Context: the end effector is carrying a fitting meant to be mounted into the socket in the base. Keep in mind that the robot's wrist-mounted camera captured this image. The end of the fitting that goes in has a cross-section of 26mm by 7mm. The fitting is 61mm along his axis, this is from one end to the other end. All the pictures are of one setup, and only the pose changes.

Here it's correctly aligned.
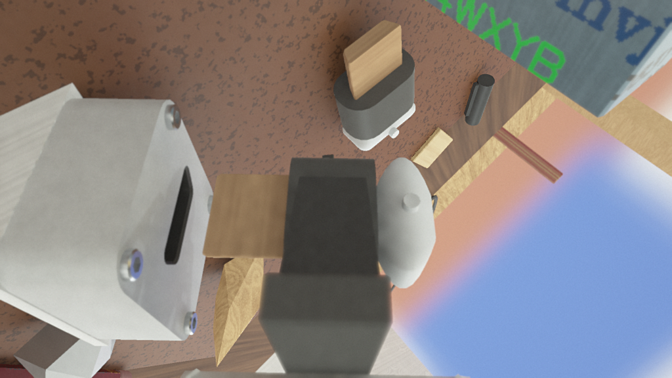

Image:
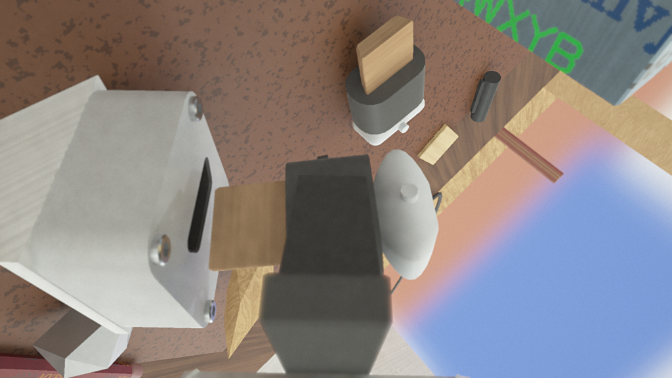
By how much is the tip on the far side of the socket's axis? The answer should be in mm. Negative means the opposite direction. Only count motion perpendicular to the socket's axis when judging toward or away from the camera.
-1.7

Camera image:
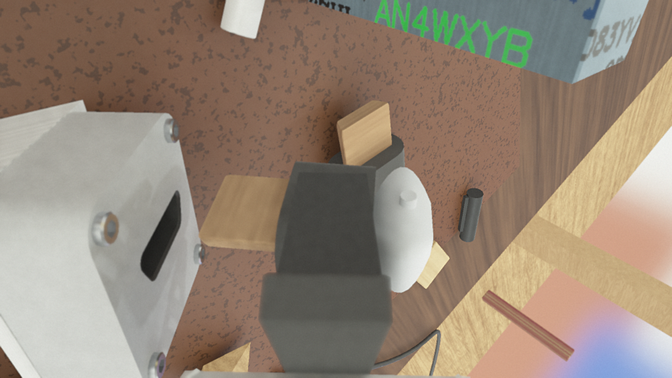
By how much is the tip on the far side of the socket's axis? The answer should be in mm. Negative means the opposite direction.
+8.9

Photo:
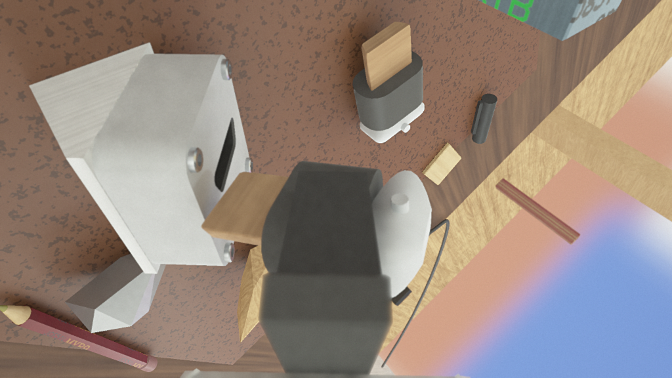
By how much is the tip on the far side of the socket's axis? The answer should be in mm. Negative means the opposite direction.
-13.8

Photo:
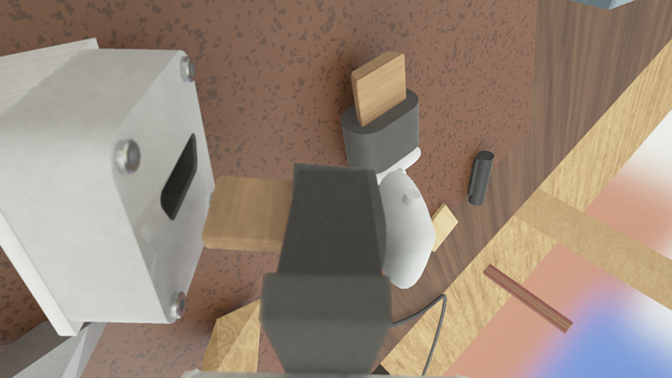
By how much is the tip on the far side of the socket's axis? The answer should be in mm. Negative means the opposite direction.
+4.5

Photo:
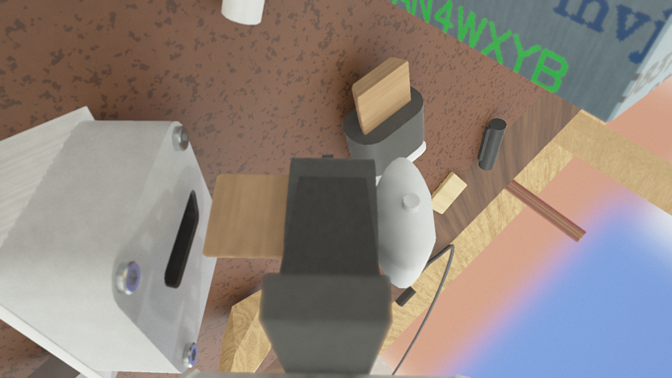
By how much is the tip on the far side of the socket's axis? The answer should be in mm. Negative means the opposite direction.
+1.5

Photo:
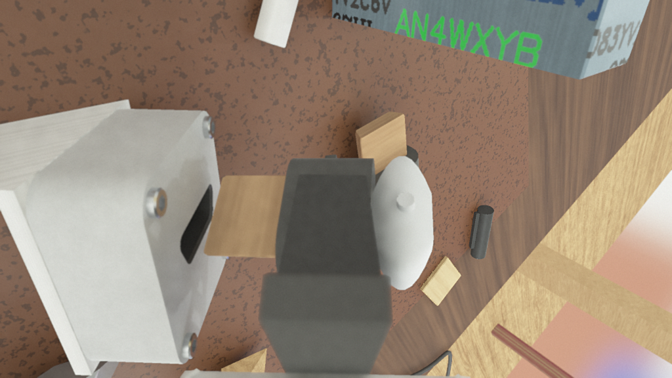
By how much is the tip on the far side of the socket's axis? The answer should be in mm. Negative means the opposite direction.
+2.7

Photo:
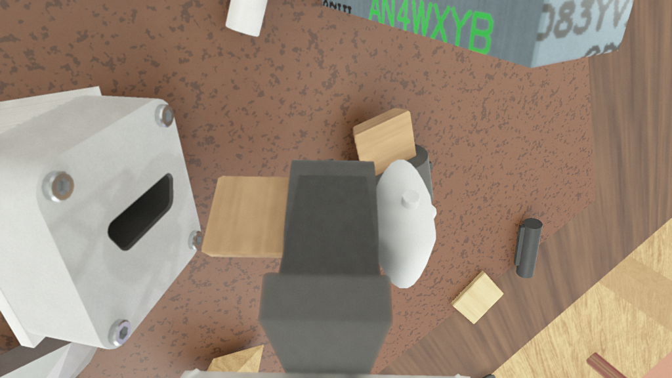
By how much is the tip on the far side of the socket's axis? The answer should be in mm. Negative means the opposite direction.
+2.9
